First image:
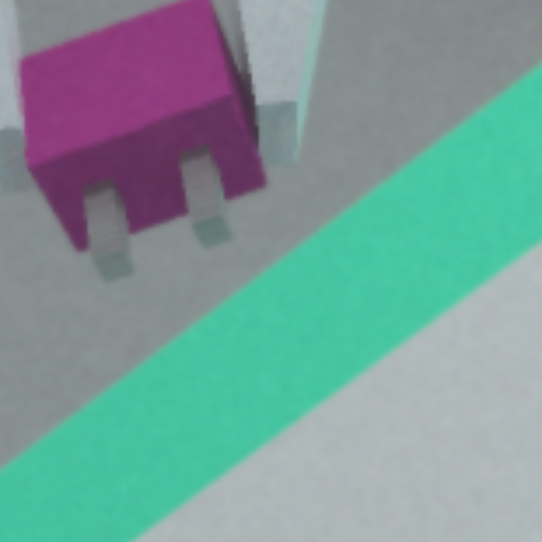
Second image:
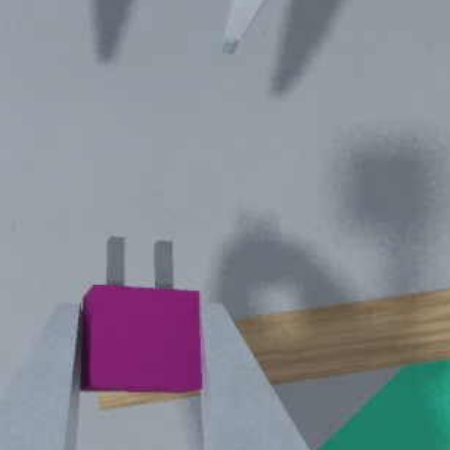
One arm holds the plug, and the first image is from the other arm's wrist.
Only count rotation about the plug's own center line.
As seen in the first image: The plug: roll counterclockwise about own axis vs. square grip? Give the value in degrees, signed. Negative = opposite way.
15.2

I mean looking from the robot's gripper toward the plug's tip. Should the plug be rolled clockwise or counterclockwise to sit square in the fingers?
counterclockwise

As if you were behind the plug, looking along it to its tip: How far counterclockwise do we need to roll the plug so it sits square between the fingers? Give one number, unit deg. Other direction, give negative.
15.2

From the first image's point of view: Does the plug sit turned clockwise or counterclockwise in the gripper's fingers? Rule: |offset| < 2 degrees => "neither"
counterclockwise
